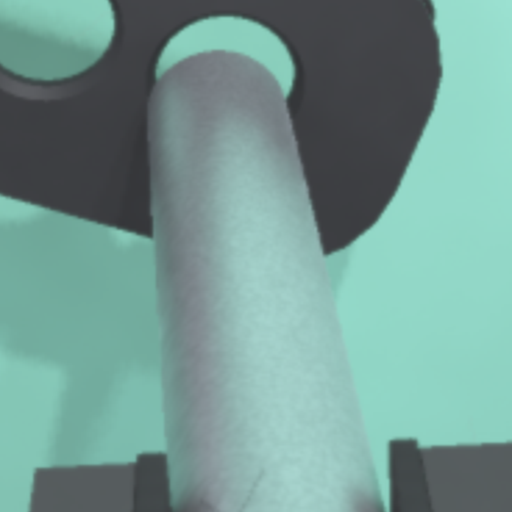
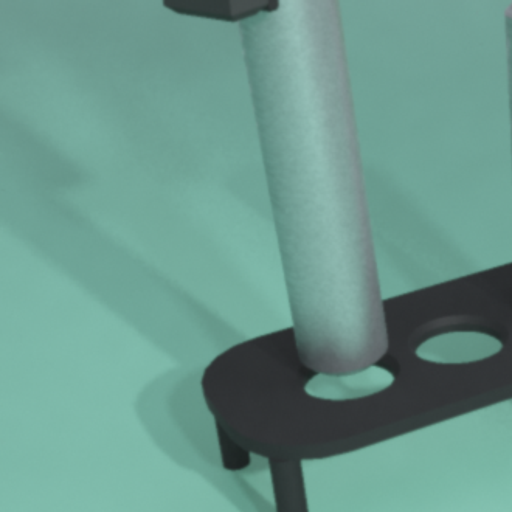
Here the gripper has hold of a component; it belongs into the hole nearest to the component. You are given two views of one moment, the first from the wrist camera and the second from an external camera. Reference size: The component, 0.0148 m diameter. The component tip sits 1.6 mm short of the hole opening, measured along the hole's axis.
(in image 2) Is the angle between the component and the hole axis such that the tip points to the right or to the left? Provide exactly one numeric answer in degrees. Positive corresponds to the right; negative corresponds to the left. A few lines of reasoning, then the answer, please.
Tip at (345, 358)
50 mm back along its center line: (297, 67)
If it were straight, that would be at (308, 60)
The difference has a component of 11.5 px to the left
At about 6.85 px/mm, that's 11.5 / 6.85 = 1.7 mm
Its back end leans asin(1.7 / 50) = 2° that way, so its tip points to the right
Final answer: +2
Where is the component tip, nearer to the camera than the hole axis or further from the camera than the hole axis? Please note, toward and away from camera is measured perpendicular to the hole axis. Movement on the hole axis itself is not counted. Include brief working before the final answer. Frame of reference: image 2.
Image 2: tip at (345, 358), hole at (347, 372)
Image 1: tip at (215, 104), hole at (225, 83)
Let g be the gap along the axis, d the offset away from image 2's camera, and s the offset to the right in image 2
s ≈ -0.2 mm
In image 2 it looks 2.3 mm out along the axis: 0.88 g + 0.48 d = 2.3
In image 1 it looks -1.2 mm across the axis (right is positive): -0.67 d - 0.75 s = -1.2
Solving: g = 1.5 mm, d = 2.0 mm
Final answer: further
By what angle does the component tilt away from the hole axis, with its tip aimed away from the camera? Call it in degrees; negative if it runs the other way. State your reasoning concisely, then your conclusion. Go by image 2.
If it were straight, the component would be seen about 62° from end-on
It's seen about 59° from end-on
Its back end leans 62 - 59 = 3° nearer to the camera, so its tip points further from the camera
Final answer: +3
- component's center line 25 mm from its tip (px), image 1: (234, 232)
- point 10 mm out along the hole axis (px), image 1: (227, 130)
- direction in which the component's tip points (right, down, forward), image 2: [0.12, 0.84, 0.53]
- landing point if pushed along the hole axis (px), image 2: (346, 367)
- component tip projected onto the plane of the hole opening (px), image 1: (215, 97)
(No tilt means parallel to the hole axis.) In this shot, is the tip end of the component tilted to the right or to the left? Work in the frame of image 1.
It's tilted to the left.
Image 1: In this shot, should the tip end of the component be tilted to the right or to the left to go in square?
It should be tilted to the right.
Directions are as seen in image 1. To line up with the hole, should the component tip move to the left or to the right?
right
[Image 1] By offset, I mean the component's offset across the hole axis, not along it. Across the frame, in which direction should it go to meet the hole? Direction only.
right
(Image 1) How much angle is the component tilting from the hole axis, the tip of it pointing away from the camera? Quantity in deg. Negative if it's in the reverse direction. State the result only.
+1
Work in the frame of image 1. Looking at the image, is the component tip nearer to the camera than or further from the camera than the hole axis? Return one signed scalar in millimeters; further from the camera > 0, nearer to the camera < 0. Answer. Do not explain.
+1.6
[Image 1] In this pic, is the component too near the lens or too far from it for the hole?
Too far
